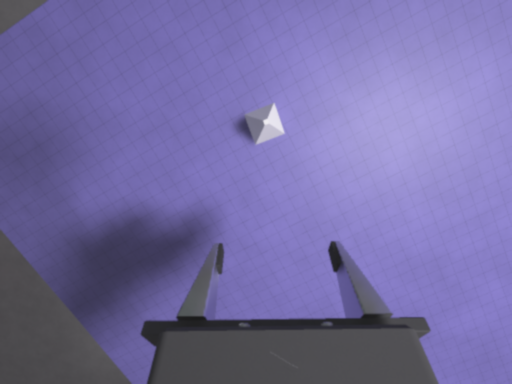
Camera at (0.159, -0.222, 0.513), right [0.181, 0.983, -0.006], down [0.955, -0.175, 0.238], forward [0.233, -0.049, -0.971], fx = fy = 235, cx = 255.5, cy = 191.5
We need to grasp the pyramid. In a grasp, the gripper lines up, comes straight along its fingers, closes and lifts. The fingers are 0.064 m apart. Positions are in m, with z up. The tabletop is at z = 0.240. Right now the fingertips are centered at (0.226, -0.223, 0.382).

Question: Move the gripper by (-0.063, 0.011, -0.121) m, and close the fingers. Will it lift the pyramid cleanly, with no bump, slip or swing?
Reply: No.
